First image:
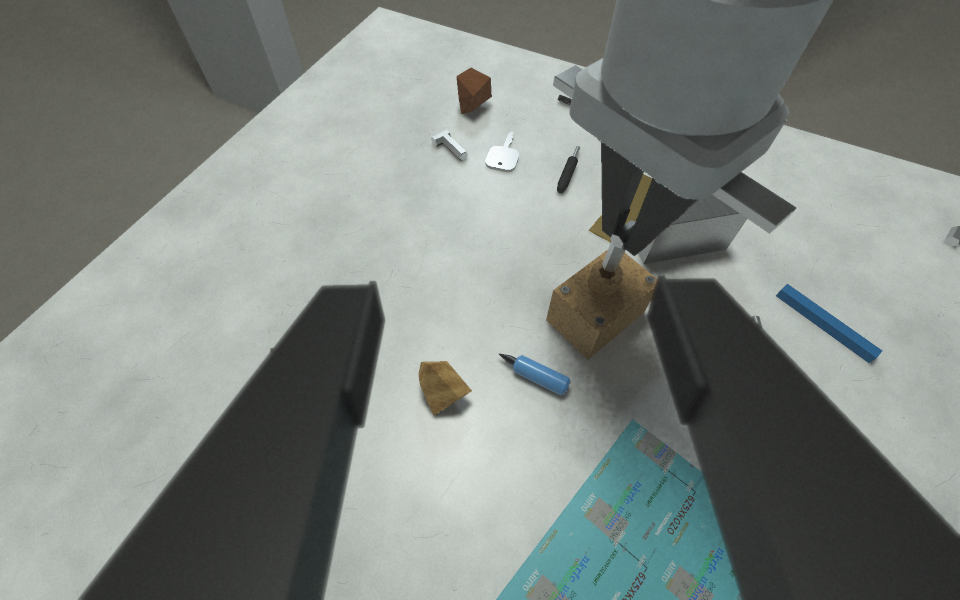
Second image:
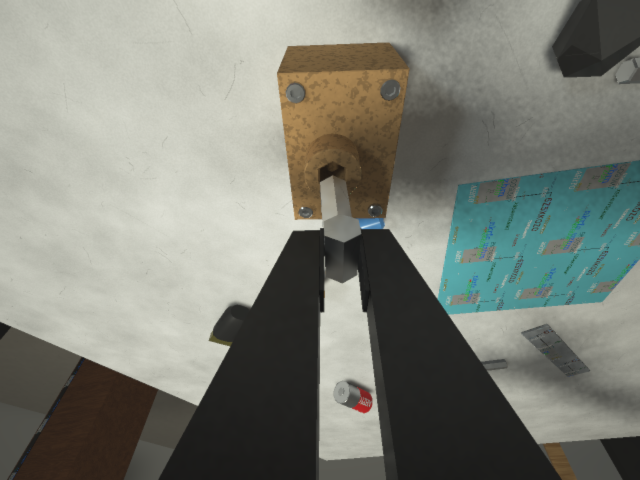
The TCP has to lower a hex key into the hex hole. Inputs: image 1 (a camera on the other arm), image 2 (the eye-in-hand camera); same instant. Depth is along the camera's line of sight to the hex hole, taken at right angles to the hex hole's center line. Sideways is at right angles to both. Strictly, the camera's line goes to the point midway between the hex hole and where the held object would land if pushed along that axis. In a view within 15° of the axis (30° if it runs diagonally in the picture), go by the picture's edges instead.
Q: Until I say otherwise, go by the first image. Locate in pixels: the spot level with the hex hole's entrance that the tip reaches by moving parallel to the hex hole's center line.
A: (607, 272)

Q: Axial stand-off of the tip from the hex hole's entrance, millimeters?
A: 6.4 mm

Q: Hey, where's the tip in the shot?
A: (609, 266)

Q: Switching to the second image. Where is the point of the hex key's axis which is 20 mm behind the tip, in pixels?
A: (337, 227)

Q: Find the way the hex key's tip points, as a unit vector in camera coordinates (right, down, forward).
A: [-0.04, -0.72, 0.69]

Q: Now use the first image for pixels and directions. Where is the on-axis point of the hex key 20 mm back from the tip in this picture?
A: (617, 248)

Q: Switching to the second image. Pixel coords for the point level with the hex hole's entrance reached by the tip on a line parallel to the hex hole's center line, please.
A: (332, 176)

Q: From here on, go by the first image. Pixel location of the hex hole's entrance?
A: (607, 272)

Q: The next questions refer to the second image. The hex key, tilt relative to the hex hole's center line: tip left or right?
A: Left

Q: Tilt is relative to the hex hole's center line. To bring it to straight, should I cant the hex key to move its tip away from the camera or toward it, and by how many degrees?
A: Tip away from the camera, 2°

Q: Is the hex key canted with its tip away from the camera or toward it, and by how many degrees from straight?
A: Tip toward the camera, 2°

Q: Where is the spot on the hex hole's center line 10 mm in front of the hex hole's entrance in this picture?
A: (333, 192)

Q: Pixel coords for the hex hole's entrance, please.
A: (332, 176)

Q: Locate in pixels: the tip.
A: (332, 186)

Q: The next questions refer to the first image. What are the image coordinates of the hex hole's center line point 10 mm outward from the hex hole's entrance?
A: (611, 263)

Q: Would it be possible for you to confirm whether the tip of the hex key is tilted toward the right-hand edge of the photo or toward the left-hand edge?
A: It is tilted toward the left-hand edge.

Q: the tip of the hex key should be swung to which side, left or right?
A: right
